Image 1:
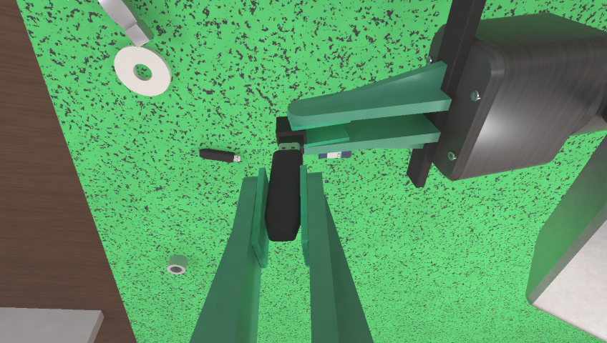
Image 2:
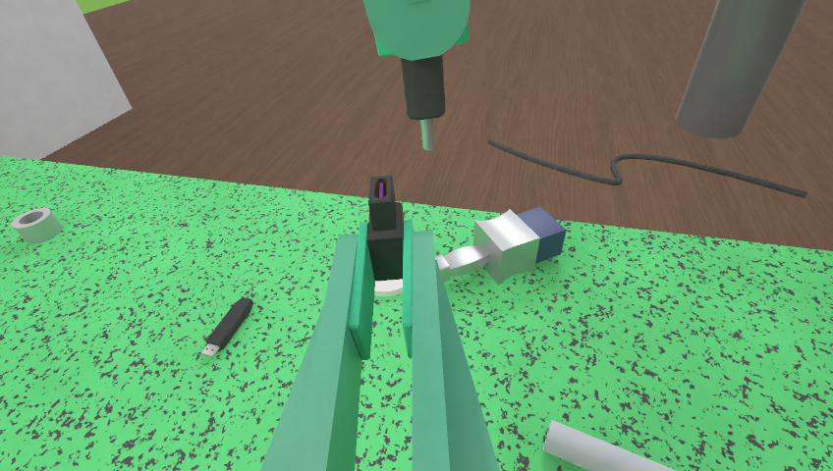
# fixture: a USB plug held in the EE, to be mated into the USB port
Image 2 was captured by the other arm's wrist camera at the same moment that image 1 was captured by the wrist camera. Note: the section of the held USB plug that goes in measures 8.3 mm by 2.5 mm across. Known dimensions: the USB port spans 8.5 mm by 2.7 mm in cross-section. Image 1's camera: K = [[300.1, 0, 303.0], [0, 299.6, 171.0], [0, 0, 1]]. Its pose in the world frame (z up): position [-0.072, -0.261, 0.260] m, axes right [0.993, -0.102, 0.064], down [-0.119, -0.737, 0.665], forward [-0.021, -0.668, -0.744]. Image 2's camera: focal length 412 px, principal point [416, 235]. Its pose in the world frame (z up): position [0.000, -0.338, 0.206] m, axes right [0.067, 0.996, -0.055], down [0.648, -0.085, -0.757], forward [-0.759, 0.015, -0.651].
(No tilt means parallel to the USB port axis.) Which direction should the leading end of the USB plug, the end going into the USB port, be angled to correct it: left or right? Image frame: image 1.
left
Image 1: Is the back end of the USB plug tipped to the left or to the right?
left
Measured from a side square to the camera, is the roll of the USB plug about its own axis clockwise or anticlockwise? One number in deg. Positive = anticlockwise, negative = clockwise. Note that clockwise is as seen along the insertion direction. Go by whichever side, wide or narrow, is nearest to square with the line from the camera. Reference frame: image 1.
10
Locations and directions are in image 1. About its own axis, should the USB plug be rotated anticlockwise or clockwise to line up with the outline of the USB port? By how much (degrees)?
0°
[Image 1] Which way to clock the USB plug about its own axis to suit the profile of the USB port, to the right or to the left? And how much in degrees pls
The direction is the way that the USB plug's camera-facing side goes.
0°
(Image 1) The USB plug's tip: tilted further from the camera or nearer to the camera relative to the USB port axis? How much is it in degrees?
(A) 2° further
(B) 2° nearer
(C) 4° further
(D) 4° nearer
B
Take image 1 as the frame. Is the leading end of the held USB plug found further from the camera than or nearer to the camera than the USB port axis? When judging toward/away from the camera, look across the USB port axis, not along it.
Nearer
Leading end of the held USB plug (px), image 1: [289, 144]
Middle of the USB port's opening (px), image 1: [291, 151]
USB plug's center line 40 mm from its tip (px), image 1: [282, 229]
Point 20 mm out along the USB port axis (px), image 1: [292, 182]
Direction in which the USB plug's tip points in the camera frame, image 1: [0.02, -0.70, 0.71]
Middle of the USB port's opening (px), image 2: [380, 187]
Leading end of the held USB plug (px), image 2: [428, 142]
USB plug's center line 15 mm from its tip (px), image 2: [422, 68]
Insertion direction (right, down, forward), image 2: [0.07, 0.77, 0.63]
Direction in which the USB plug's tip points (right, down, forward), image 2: [0.10, 0.81, 0.58]
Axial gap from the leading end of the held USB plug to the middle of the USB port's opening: 10 mm
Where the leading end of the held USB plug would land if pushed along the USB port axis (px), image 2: [430, 183]
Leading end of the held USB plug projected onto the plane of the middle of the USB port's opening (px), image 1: [289, 130]
